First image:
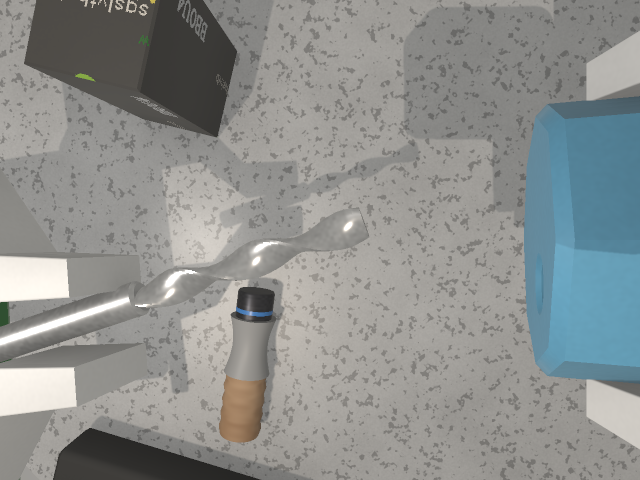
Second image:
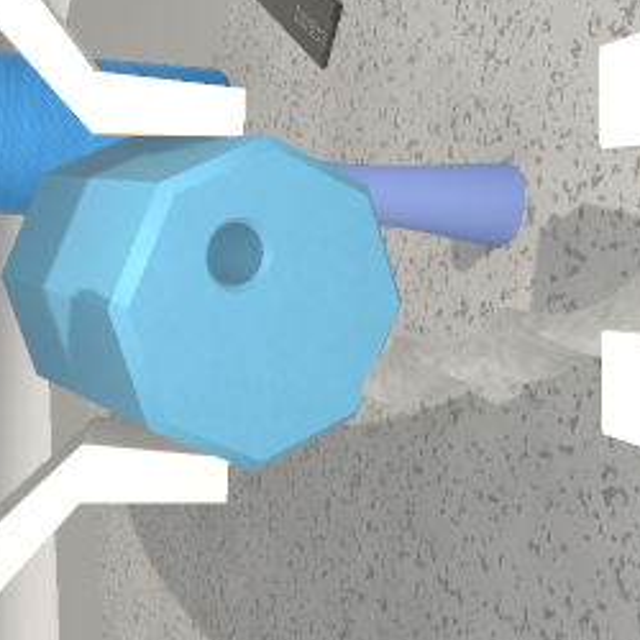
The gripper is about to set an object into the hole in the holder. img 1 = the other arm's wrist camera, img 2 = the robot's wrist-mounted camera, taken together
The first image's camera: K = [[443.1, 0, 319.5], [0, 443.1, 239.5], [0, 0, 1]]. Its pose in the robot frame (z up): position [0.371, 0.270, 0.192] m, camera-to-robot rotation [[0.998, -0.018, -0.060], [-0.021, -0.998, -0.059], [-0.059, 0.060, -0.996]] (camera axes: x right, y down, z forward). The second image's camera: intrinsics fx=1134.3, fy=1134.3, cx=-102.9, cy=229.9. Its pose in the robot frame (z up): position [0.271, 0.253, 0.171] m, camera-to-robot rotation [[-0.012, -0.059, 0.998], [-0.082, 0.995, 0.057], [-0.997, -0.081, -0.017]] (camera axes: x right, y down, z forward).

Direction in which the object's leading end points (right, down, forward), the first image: [0.94, -0.31, -0.15]
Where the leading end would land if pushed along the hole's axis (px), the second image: [232, 331]
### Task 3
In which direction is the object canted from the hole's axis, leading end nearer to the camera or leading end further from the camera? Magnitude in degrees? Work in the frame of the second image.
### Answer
15 degrees further
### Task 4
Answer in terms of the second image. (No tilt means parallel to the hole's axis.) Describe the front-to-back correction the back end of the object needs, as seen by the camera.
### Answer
Leaning away from the camera
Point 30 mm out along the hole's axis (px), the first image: [328, 277]
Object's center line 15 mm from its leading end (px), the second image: [482, 352]
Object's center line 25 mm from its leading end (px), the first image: [216, 272]
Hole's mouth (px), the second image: [239, 255]
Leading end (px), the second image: [383, 374]
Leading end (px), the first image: [364, 222]
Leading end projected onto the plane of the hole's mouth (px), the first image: [539, 220]
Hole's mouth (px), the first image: [539, 283]
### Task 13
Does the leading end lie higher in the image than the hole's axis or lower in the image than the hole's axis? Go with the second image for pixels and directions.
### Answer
Lower
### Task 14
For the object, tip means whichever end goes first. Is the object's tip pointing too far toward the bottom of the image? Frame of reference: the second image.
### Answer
Yes
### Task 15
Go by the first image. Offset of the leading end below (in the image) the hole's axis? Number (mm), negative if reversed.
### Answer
-9
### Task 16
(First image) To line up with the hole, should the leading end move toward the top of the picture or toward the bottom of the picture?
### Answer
Down
